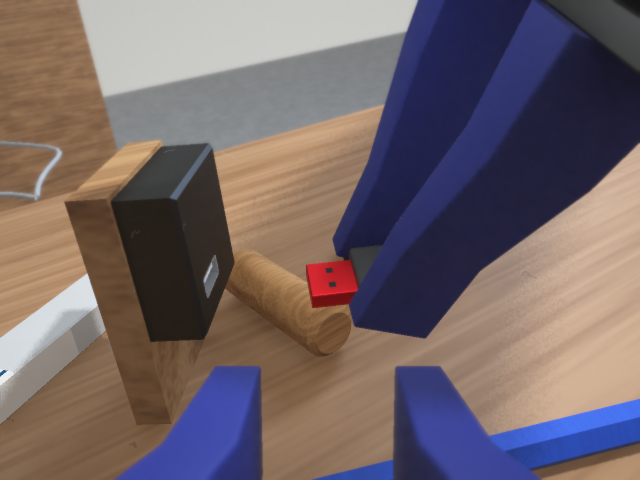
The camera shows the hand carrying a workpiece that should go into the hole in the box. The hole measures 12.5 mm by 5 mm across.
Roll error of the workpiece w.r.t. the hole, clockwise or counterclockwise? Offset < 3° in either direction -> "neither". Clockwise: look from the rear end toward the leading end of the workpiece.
counterclockwise
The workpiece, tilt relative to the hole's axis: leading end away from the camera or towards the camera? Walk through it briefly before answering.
If it were straight, the workpiece would be seen about 82° from end-on
It's seen about 94° from end-on
Its rear end leans 94 - 82 = 12° away from the camera, so its leading end points towards the camera
Final answer: towards
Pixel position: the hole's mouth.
(211, 275)
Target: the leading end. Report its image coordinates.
(308, 286)
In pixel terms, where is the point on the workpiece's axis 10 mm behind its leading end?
(347, 281)
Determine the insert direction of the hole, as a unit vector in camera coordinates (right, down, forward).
[-0.99, 0.06, 0.10]
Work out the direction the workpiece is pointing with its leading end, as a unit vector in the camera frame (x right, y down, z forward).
[-0.99, 0.10, -0.12]
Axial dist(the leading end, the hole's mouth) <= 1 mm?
no
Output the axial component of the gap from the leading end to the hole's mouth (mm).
25.4
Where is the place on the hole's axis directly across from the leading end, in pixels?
(307, 270)
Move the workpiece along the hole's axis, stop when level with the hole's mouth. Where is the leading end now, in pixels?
(212, 291)
